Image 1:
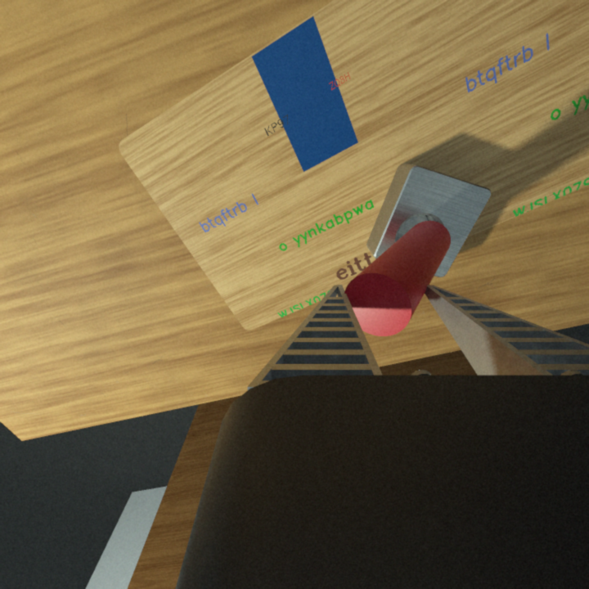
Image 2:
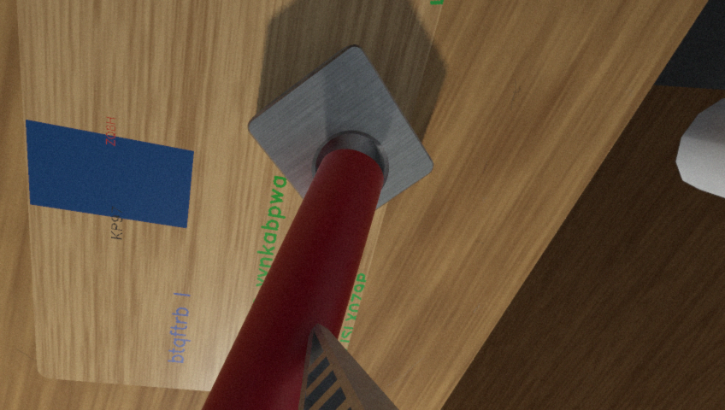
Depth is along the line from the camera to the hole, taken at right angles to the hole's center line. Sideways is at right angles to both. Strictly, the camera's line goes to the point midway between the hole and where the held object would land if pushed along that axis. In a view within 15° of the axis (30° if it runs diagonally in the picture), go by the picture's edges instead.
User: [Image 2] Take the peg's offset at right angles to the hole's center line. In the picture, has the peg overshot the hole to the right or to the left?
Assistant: It has overshot to the left.
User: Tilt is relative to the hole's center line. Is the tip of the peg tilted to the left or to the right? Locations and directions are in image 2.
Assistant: The tip is tilted to the right.
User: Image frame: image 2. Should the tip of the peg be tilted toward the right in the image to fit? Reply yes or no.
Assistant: no
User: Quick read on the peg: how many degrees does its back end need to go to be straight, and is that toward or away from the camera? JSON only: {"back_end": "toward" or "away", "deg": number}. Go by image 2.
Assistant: {"back_end": "toward", "deg": 17}
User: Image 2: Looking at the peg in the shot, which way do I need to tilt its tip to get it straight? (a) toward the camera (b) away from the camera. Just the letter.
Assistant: b
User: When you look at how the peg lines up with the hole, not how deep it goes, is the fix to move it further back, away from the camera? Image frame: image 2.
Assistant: Yes
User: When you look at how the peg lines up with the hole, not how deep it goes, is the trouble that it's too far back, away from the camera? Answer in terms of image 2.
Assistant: No
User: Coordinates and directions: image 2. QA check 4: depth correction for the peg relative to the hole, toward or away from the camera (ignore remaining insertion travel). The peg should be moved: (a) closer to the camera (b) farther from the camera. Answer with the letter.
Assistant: b
